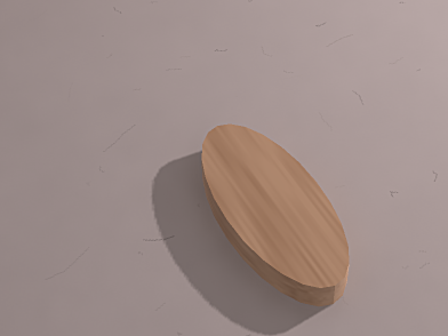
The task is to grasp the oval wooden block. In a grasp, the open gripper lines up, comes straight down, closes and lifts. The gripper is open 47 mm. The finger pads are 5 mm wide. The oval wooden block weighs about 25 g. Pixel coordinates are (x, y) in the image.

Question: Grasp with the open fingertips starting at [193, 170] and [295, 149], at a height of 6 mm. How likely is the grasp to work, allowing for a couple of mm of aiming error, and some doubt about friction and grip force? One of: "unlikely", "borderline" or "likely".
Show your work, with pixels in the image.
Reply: Way in: clear.
The fingers overlap it by 7 mm from their tips.
Width at the pads: 34 mm
Once gripped, the pads press on it about 20° from head-on.
Weight: about 25 g
Center of mass: [271, 210], 32 mm horizontally from the middle of where it's gripped
The pads can hold that.
Answer: likely
